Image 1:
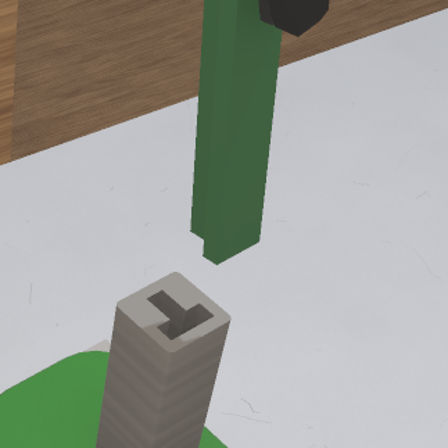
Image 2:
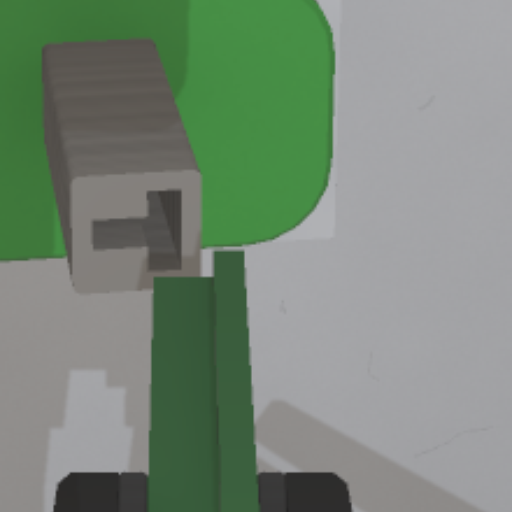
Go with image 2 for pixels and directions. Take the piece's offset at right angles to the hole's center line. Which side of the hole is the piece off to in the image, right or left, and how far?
Right, 3.8 mm

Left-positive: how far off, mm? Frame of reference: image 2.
-3.8 mm

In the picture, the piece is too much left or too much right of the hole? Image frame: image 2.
Too much right

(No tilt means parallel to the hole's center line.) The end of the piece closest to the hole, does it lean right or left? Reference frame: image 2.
It leans right.

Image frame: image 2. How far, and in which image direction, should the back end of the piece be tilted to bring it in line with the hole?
8° to the right

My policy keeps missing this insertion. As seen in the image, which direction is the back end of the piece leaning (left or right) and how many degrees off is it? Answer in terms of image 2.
Left, 8 degrees

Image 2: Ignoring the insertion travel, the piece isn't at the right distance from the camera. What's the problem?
It's too close to the camera.
